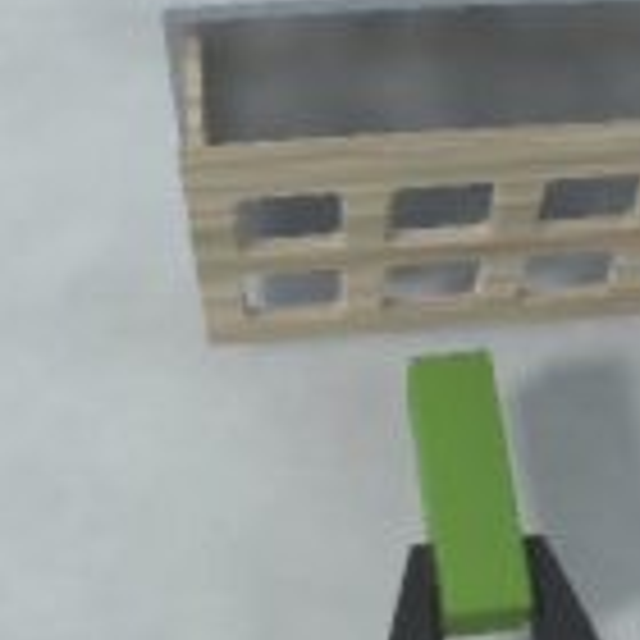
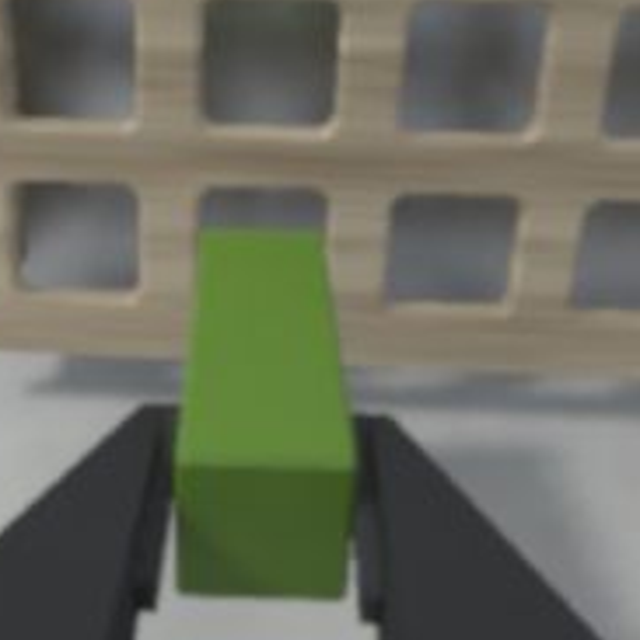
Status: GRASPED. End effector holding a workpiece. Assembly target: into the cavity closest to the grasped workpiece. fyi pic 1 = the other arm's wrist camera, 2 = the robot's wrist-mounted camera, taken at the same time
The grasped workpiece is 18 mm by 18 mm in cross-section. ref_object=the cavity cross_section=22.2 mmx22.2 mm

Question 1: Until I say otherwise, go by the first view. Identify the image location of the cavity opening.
(432,287)
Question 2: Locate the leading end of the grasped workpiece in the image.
(446,370)
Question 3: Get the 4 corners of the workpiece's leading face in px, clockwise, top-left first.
(411,356), (486,349), (479,383), (408,390)
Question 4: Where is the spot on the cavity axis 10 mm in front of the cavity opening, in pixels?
(437,325)
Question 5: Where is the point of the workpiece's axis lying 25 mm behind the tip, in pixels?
(462,473)
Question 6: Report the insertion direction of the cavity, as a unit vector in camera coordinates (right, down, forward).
[-0.10, -0.90, 0.42]
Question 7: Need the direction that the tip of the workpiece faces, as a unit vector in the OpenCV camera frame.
[-0.12, -0.88, 0.45]
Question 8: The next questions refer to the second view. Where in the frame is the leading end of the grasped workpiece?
(260,283)
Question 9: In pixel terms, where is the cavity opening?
(262,250)
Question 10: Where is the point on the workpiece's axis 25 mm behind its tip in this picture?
(261,365)
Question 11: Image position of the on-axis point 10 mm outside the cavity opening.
(261,276)
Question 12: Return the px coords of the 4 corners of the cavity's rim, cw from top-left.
(199,188), (331,193), (323,308), (198,303)
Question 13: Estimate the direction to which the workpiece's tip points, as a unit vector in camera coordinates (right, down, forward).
[0.02, -0.41, 0.91]
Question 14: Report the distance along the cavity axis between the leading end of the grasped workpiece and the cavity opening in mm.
24.3 mm
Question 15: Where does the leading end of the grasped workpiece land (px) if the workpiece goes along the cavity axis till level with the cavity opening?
(263,217)
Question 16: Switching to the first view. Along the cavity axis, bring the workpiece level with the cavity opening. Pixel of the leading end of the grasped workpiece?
(434,274)
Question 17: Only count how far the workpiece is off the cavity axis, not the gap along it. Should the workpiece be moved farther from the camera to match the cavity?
Yes
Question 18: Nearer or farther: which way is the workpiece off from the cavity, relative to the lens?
Nearer
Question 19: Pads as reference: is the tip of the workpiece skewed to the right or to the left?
left
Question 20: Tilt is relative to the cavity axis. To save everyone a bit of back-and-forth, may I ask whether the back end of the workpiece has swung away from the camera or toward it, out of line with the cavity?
Toward
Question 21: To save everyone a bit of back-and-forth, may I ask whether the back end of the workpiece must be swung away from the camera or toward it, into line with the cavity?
Away
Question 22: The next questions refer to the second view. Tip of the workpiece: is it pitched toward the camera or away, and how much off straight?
Away, 2°
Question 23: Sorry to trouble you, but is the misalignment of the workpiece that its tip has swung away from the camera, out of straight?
Yes
